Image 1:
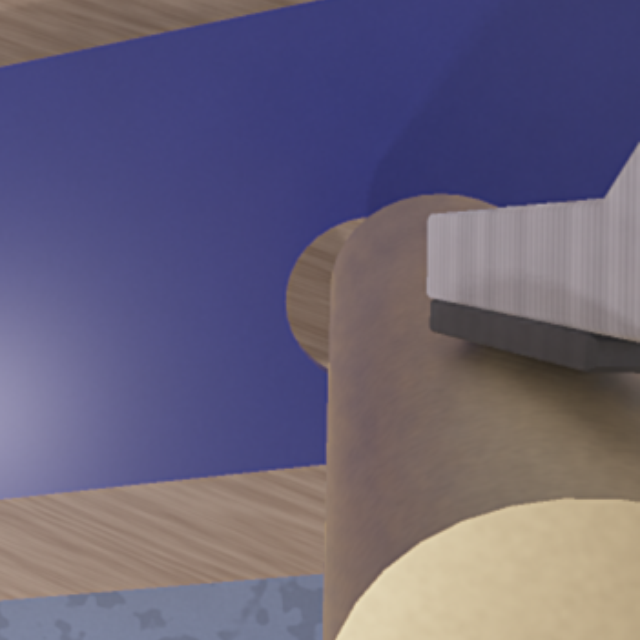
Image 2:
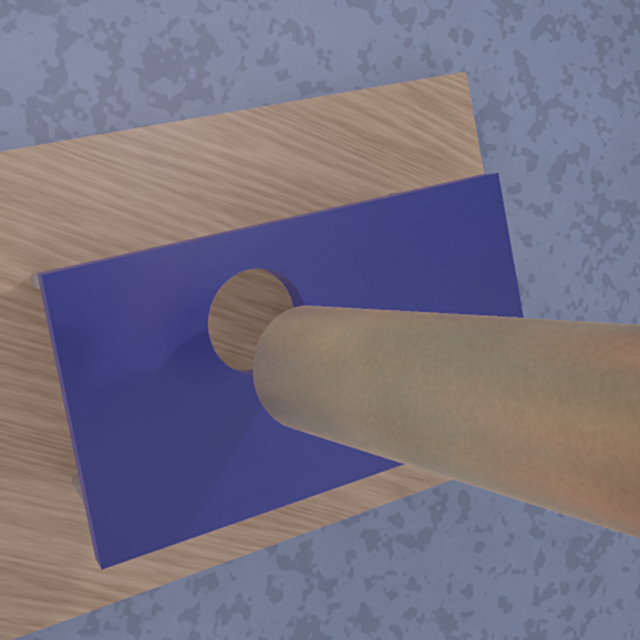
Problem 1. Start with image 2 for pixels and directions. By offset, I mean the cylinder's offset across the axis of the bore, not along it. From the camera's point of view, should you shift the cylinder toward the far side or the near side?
The far side

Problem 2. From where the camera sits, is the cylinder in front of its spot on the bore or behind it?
in front

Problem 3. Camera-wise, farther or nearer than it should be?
Nearer

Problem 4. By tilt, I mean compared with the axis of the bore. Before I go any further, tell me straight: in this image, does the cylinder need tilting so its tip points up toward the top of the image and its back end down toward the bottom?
Yes

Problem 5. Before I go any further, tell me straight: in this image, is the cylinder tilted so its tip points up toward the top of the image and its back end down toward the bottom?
No

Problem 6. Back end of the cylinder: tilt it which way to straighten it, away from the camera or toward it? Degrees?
Toward the camera, 4°

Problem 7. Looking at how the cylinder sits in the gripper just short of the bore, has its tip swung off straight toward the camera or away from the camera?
Its tip has swung 4° toward the camera.

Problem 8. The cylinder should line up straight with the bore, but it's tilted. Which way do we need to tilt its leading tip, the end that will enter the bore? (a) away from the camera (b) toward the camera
a

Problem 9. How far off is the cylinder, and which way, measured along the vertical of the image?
6.6 mm toward the bottom

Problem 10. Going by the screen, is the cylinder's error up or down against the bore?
The error is down on the screen.

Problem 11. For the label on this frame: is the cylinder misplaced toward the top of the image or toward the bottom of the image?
Bottom
